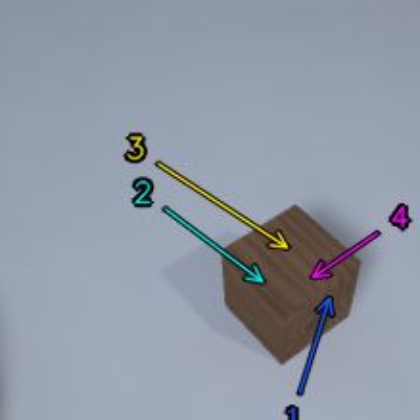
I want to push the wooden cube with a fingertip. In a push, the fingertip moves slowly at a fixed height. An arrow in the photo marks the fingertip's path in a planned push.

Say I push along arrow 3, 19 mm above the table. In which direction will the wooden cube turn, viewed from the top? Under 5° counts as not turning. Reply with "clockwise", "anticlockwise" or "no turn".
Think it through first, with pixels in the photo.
The push goes from [158, 163] to [286, 247].
In the photo, it goes mostly right.
The center of mass is at [288, 284]. Projected to the push's height, it's at [289, 271].
The push's line passes above the center of mass.
Pushing right, above the center of mass, turns it clockwise.
Answer: clockwise
